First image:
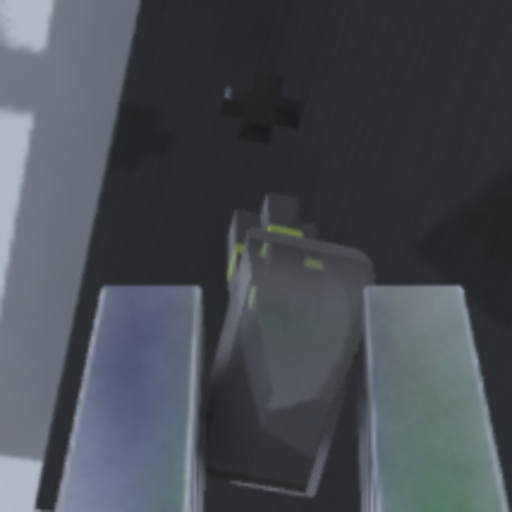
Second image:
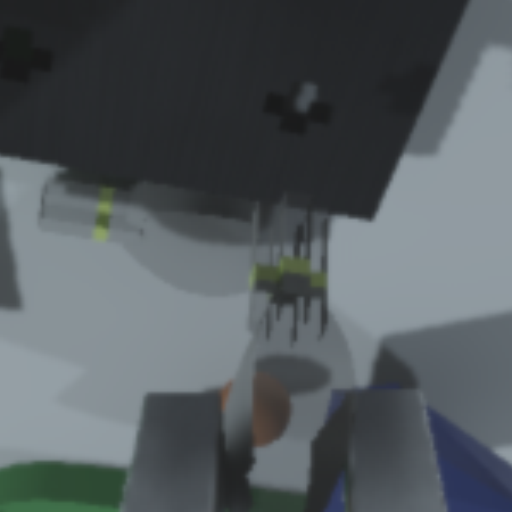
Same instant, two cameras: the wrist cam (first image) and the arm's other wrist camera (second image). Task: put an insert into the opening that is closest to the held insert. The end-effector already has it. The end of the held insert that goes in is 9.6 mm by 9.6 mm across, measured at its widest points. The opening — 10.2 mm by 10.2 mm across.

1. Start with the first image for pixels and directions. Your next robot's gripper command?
Tilt the insert's rear end 11.1° to the far side, pivoting on its tip. Move the insert 3.1 mm to the near side. Then push it straight in.

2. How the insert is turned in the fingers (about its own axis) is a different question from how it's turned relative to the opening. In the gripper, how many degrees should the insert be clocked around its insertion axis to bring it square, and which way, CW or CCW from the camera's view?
13.8° CCW
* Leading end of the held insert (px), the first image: x=272, y=230
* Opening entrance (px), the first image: x=263, y=108
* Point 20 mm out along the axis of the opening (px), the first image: x=268, y=197
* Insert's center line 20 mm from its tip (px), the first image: x=278, y=310
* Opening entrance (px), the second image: x=298, y=108
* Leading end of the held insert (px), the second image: x=291, y=209
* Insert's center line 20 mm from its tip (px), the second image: x=286, y=346
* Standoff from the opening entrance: 22.3 mm
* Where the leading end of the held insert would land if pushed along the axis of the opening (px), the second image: x=296, y=93
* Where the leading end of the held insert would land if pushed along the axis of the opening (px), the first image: x=265, y=129
